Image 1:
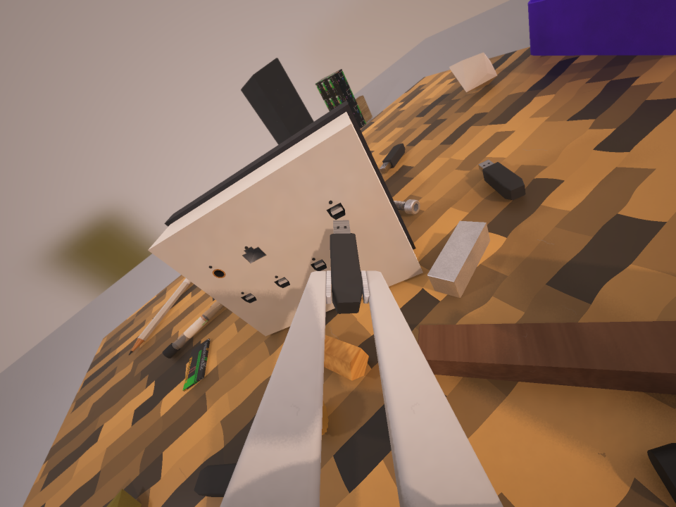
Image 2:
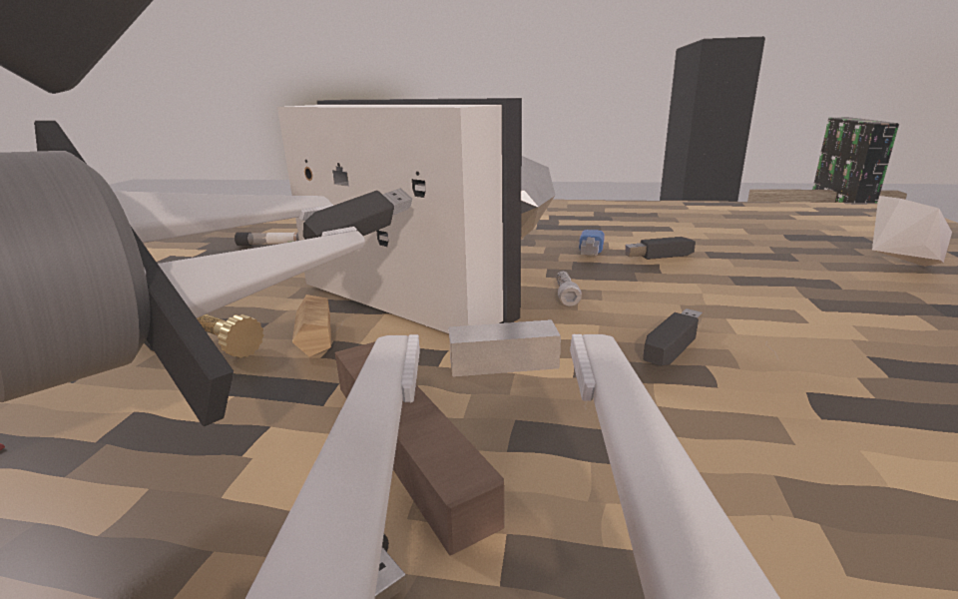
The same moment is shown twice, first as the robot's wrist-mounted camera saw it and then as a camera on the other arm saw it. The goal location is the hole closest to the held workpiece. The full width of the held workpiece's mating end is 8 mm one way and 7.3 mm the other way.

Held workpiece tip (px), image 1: [340, 225]
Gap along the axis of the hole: 8.5 mm
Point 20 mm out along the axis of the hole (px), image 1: [339, 233]
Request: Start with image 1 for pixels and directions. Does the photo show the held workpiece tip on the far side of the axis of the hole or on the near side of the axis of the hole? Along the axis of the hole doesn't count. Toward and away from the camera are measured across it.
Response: Far side
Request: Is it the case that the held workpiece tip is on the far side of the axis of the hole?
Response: Yes
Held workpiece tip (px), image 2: [405, 199]
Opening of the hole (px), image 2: [418, 188]
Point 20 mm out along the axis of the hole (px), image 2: [385, 195]
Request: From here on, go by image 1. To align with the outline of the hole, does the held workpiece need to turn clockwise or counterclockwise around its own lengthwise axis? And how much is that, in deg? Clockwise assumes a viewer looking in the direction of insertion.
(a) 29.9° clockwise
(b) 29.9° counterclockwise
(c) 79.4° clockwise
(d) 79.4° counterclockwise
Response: b
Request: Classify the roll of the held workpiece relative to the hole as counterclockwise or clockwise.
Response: Clockwise
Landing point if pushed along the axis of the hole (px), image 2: [419, 196]
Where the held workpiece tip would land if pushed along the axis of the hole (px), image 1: [339, 216]
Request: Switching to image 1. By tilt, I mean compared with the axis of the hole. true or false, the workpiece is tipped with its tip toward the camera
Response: true
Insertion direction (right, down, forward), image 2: [0.62, -0.31, 0.72]
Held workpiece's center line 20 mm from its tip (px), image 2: [369, 213]
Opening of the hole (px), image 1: [337, 212]
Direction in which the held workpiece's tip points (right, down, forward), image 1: [-0.05, -0.73, 0.68]
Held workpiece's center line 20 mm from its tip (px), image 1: [343, 253]
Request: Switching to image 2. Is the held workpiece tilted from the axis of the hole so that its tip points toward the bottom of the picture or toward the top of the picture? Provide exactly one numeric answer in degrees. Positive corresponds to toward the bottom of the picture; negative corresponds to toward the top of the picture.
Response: -6.0
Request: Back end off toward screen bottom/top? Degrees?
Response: Toward screen bottom, 6.0°
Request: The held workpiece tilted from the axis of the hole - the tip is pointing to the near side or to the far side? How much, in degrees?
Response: Near side, 5.6°
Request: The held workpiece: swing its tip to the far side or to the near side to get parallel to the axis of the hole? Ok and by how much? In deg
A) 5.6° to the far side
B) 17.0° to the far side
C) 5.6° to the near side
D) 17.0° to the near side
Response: A
